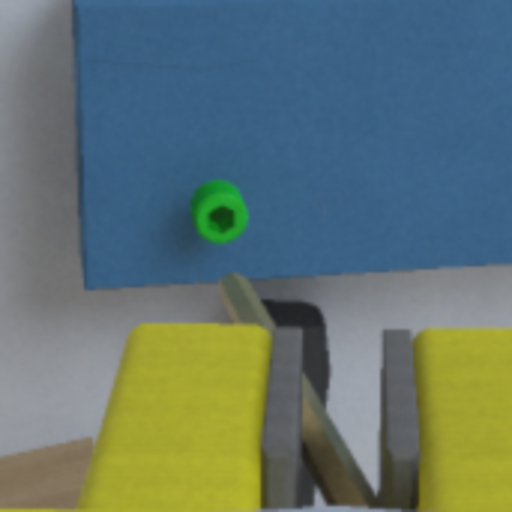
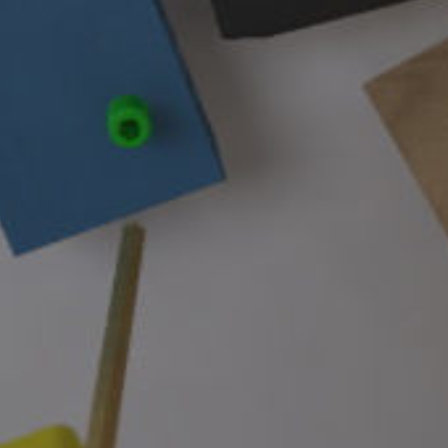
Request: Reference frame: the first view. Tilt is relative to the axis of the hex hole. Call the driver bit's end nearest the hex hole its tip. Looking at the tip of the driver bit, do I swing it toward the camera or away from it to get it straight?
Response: Toward
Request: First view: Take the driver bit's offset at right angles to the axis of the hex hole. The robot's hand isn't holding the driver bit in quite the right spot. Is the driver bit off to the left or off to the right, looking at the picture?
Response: It's off to the left.
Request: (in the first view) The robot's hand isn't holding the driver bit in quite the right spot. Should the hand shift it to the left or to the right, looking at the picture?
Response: It should shift it to the right.
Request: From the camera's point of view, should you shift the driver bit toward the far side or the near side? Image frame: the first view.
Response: The far side
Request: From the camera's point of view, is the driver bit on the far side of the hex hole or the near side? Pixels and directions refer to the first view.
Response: The near side
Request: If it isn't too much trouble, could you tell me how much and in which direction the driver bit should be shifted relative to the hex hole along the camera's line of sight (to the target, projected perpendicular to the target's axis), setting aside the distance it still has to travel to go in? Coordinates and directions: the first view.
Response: 1.7 mm away from the camera
